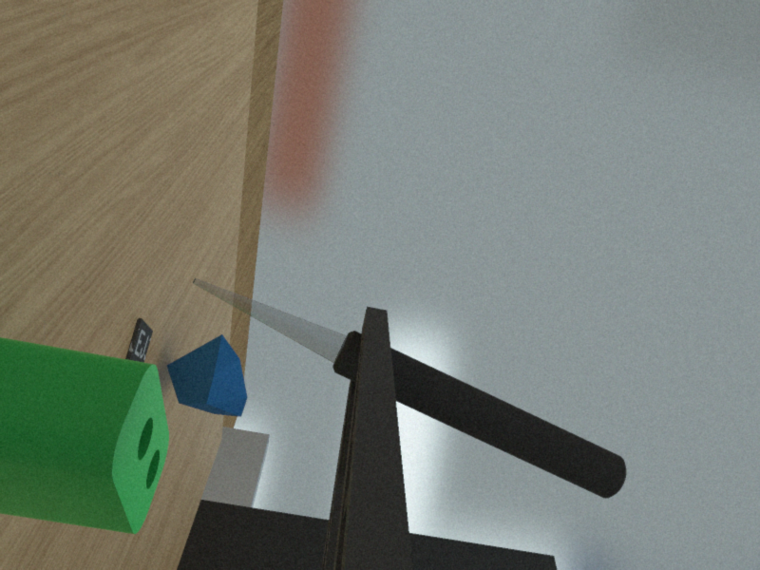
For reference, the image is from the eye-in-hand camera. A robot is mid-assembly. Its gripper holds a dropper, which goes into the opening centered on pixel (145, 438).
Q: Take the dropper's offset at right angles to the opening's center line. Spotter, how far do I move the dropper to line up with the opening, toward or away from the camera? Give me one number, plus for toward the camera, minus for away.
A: -7.2 mm
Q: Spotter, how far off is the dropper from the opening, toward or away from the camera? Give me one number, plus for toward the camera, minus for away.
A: +7.2 mm
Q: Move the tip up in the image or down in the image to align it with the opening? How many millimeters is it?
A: Down, 37.1 mm
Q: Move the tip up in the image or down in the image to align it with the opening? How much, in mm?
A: Down, 37.1 mm
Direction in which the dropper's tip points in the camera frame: [-0.90, -0.43, -0.07]
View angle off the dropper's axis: 78.0°
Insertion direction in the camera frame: [-0.98, -0.19, -0.08]
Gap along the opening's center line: 4.3 mm
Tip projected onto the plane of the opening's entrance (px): [175, 277]
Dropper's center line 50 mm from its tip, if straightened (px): [407, 320]
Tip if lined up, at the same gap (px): [164, 441]
